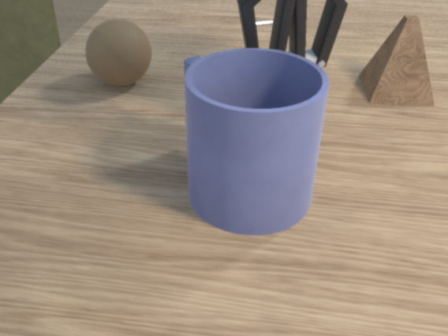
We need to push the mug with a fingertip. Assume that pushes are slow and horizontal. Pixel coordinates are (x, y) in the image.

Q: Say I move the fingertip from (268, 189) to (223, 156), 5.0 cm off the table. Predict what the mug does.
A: It slides, and turns clockwise by about 10° (seen from above).
